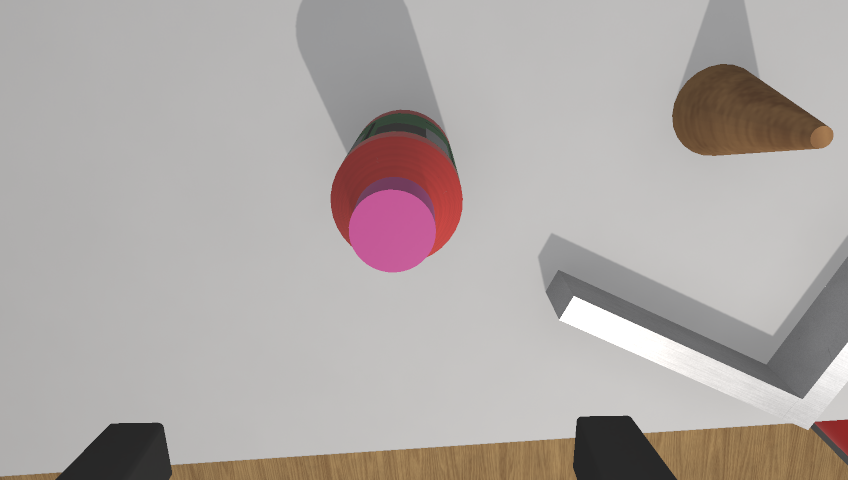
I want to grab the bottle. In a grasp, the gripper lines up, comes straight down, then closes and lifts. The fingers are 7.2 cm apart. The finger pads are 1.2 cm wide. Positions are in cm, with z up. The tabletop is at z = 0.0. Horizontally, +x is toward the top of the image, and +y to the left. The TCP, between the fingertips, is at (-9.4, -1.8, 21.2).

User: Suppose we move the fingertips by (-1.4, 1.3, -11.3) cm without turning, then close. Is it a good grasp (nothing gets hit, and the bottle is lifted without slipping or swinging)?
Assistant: No.

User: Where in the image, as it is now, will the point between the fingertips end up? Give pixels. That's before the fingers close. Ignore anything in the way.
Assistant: (361, 276)

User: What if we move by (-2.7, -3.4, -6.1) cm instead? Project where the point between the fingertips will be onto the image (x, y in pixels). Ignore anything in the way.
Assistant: (510, 385)
